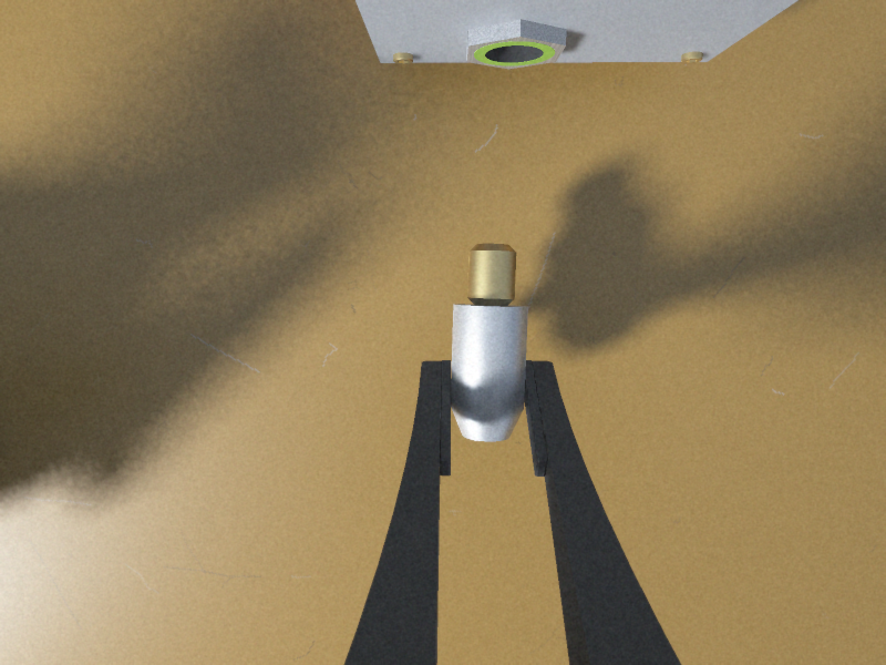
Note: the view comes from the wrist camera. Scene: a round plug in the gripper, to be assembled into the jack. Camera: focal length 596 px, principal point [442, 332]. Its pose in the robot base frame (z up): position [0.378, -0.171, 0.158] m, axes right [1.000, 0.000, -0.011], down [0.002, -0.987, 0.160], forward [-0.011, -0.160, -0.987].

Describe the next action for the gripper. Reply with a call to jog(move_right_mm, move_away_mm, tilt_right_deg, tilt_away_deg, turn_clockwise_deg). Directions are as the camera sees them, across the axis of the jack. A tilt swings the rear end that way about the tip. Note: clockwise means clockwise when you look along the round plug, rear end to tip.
jog(3.9, -14.4, 1, 5, 0)
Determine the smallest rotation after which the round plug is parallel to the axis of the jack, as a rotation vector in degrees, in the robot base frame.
[5, 0, 2]
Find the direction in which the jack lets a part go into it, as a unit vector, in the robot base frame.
[0.00, 1.00, 0.00]
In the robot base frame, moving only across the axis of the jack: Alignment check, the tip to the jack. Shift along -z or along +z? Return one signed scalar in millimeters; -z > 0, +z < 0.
-15
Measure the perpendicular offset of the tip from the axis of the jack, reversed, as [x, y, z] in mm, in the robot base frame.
[2.6, 0.0, 14.7]
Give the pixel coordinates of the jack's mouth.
[514, 54]
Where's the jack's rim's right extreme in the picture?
[543, 53]
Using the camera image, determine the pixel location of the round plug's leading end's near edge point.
[492, 243]
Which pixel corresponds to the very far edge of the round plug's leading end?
[493, 246]
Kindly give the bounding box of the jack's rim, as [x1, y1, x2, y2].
[485, 45, 543, 62]
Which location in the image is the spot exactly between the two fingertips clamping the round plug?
[486, 367]
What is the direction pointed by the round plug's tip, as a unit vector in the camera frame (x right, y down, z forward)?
[0.03, -1.00, -0.07]
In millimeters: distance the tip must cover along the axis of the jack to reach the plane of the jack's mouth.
37 mm
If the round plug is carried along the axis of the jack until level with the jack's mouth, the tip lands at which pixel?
[495, 74]
